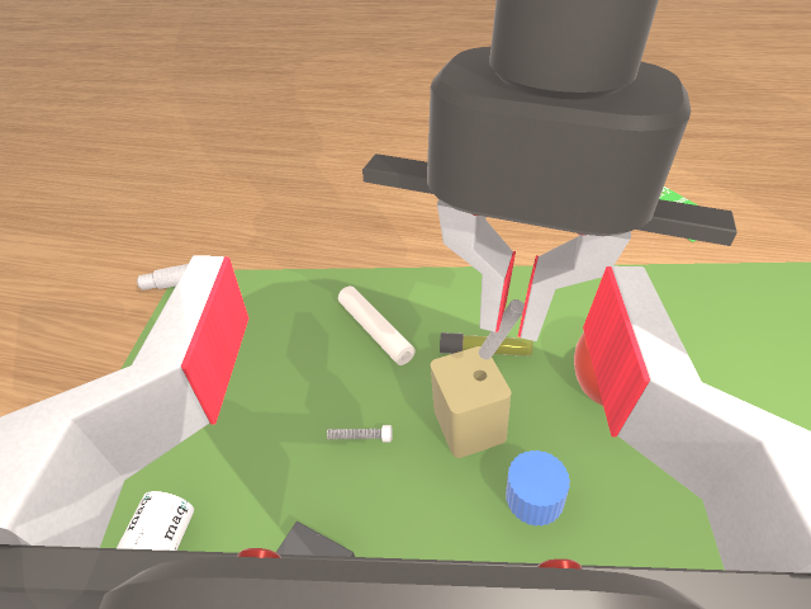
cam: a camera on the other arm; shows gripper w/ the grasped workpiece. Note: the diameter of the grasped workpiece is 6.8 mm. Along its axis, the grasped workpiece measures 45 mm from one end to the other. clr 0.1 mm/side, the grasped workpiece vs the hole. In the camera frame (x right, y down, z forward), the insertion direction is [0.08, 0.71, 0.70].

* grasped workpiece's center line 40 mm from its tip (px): x=513, y=311

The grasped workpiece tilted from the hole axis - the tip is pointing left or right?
left

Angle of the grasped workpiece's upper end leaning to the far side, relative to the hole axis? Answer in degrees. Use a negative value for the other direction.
-12
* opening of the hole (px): x=480, y=375
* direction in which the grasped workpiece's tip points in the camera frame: [-0.18, 0.52, 0.84]
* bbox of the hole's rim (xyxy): [473, 370, 487, 381]
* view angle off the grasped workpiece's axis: 32 degrees
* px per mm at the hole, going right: 1.9
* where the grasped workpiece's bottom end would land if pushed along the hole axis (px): x=484, y=380
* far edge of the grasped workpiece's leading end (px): x=485, y=347

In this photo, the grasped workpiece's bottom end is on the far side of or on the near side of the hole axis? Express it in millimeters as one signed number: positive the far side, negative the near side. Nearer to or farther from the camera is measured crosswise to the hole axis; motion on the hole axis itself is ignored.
-3
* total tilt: 20 degrees
